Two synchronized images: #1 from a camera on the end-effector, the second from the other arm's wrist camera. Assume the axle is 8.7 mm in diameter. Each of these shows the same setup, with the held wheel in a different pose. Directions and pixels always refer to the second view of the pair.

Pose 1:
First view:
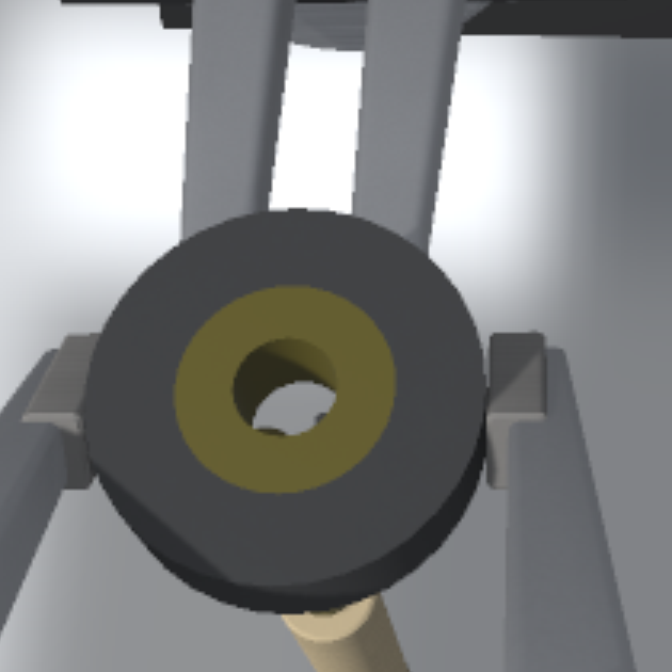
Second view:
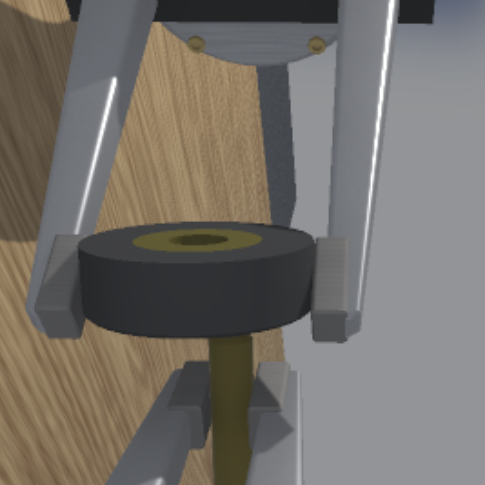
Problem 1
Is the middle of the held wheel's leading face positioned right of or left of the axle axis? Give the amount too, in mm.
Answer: left, 5.5 mm
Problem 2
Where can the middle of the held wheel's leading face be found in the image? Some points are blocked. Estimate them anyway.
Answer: (200, 307)
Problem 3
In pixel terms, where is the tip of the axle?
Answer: (230, 333)

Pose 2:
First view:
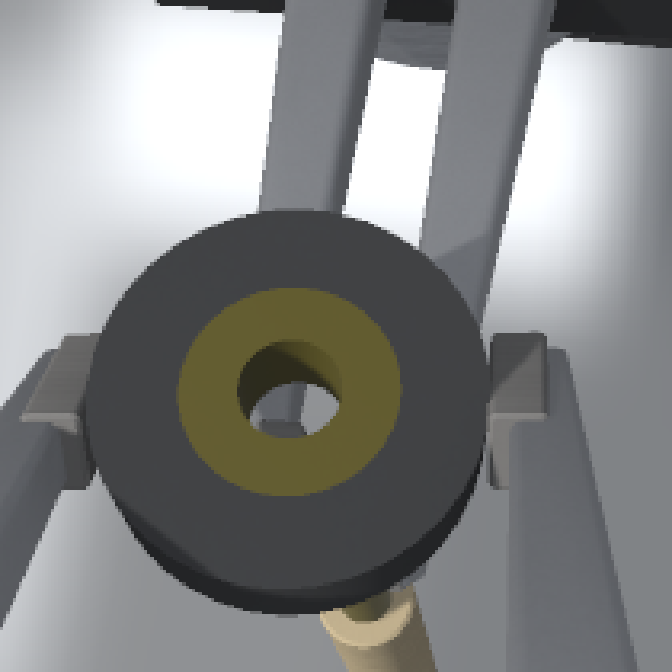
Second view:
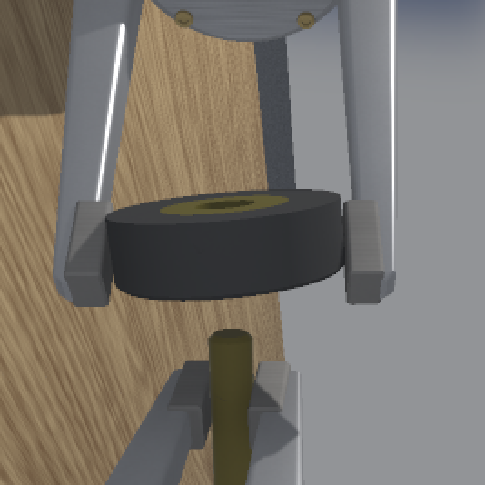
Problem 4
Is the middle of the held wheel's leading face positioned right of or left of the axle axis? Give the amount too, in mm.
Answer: right, 0.6 mm
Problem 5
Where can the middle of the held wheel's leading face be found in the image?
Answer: (232, 274)
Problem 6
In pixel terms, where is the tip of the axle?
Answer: (230, 333)

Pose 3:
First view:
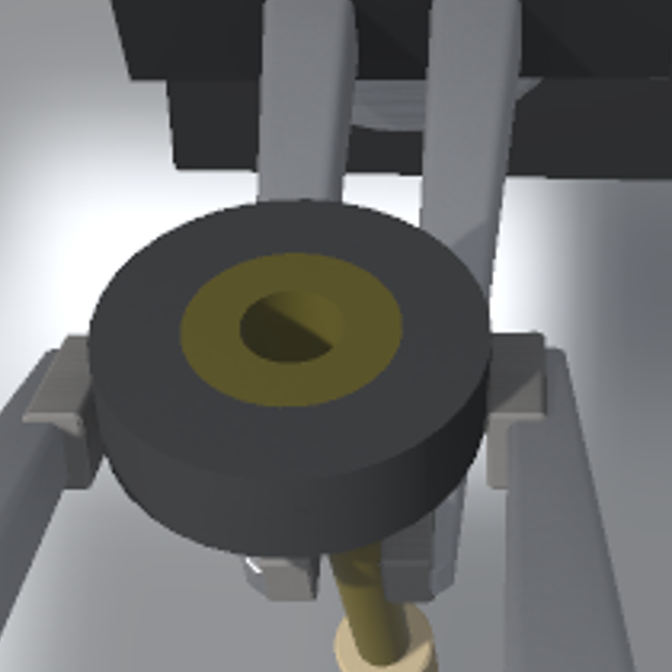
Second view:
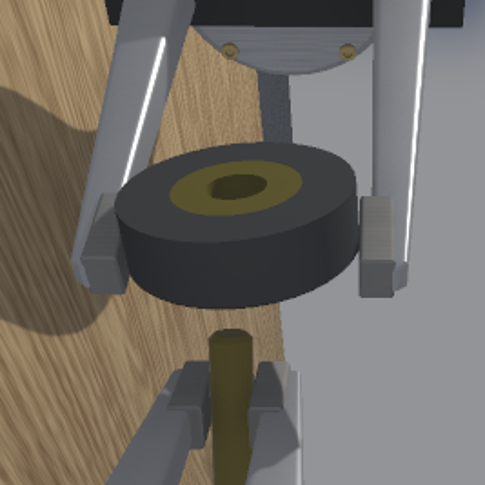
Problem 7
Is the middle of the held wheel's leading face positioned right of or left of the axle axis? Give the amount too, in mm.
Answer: right, 3.3 mm
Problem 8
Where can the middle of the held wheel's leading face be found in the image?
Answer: (245, 251)
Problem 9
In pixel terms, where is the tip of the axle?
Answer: (230, 333)

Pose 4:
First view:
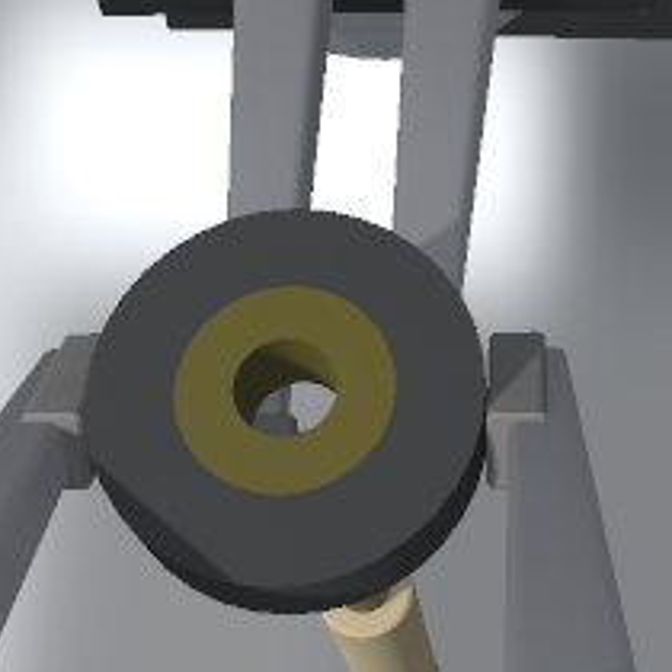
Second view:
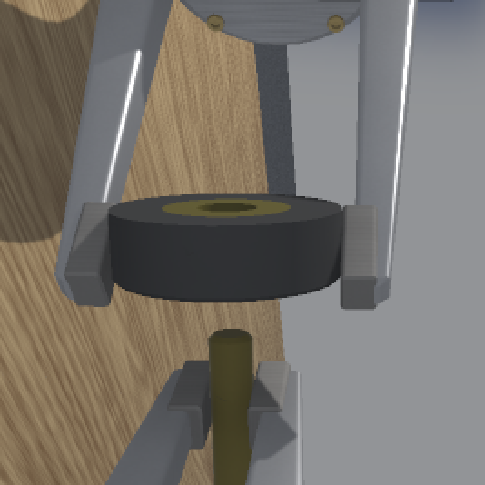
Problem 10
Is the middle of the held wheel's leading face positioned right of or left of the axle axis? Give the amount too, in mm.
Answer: 0.0 mm
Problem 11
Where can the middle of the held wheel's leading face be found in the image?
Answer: (228, 276)
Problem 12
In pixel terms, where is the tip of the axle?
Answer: (230, 333)

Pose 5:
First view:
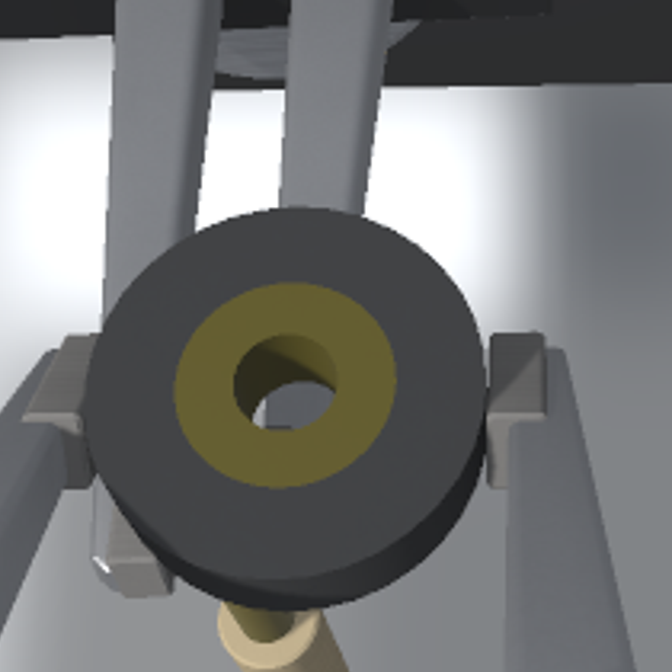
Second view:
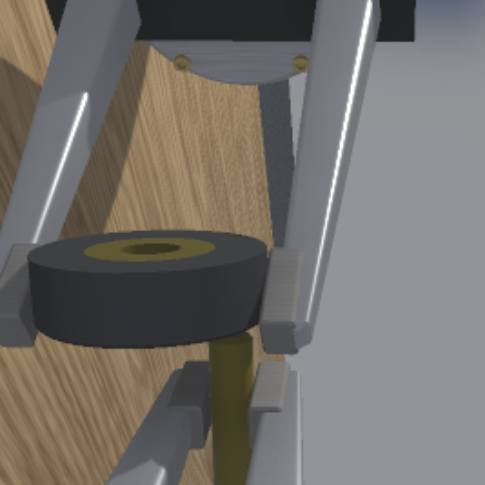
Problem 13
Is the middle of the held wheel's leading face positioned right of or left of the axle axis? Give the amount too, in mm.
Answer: left, 14.3 mm
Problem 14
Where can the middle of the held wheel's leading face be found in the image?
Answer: (154, 317)
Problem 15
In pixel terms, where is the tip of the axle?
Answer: (230, 333)
